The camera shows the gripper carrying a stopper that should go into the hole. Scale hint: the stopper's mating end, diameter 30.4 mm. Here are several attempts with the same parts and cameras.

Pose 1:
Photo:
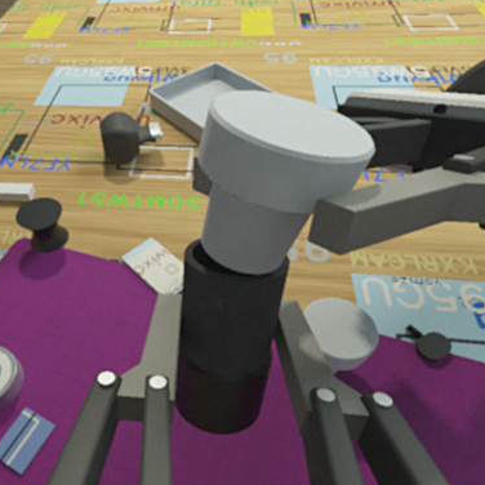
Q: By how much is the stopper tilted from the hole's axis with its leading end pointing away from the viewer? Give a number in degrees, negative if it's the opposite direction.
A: +10.1
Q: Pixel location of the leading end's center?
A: (242, 245)
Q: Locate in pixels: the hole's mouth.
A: (236, 254)
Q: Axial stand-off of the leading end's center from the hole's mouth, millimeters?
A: 6.1 mm

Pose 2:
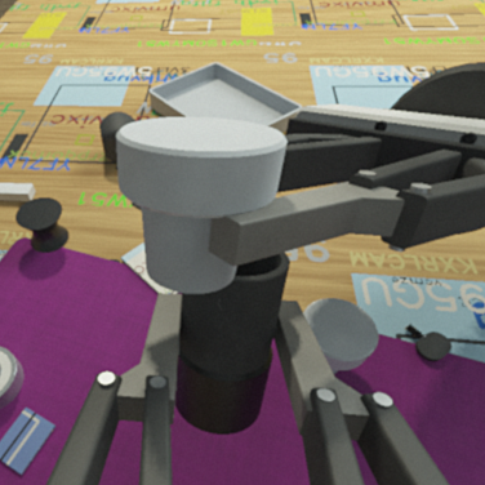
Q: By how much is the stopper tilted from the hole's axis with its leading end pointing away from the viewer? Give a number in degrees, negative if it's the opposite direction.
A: +1.8
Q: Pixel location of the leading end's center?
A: (190, 268)
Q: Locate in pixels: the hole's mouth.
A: (236, 254)
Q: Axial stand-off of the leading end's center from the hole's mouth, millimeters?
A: 2.2 mm
